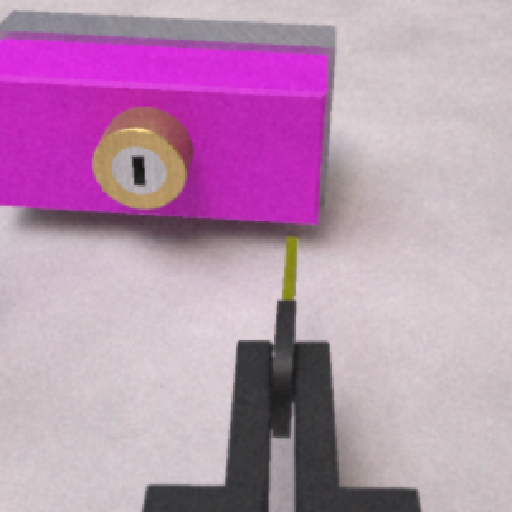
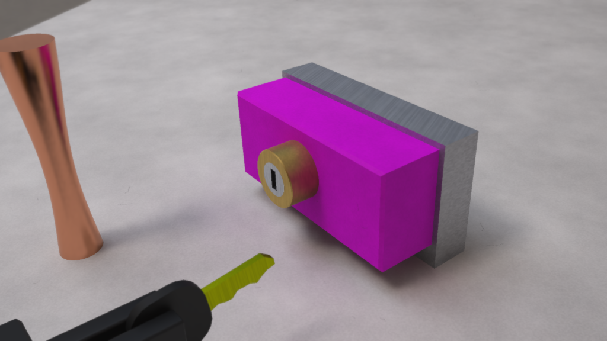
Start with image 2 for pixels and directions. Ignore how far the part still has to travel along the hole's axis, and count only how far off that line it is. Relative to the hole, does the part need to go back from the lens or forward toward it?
Back from the lens, 31.9 mm.

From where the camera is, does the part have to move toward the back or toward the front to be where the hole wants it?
back

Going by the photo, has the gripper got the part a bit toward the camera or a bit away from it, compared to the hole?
A bit toward the camera, 31.9 mm.

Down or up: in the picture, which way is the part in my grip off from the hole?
down

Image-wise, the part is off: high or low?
Low

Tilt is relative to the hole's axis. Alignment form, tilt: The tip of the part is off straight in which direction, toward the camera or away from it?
The tip is off straight by 5° toward the camera.

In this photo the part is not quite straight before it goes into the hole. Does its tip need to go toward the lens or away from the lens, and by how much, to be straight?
Away from the lens, 5°

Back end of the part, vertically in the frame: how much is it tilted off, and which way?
6°, down

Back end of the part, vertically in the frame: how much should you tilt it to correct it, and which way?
6°, up

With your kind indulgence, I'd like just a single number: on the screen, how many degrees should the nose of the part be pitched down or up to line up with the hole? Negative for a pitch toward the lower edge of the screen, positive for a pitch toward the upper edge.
-6°
